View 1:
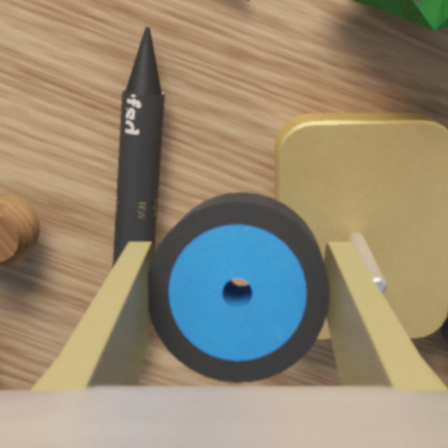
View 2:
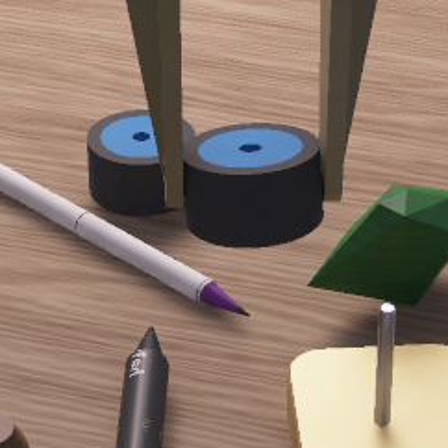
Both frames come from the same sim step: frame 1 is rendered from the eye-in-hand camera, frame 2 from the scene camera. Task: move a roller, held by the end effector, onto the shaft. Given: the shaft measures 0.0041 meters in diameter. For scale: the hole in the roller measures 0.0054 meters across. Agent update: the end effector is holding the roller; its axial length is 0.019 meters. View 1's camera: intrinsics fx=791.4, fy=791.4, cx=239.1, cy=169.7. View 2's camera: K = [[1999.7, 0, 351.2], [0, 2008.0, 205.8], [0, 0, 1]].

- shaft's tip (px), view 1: (378, 287)
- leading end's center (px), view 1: (242, 272)
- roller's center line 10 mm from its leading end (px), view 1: (239, 282)
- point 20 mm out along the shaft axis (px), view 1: (394, 324)
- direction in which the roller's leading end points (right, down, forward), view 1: [0.05, -0.07, 1.00]
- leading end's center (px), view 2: (255, 221)
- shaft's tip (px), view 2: (387, 307)
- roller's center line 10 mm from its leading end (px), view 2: (252, 182)
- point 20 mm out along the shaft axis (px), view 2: (390, 237)
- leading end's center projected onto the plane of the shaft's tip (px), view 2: (254, 287)
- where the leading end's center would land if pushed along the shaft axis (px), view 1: (241, 242)

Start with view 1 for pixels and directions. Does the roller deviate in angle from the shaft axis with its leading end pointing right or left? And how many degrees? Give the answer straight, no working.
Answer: 0 deg

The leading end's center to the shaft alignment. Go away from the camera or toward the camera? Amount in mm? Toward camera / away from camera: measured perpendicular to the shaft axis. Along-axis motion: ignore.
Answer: away, 18.4 mm

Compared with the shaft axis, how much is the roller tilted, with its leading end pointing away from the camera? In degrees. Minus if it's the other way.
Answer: 10

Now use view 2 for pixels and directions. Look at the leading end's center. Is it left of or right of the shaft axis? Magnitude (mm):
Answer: left, 32.2 mm

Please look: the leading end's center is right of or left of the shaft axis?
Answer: left
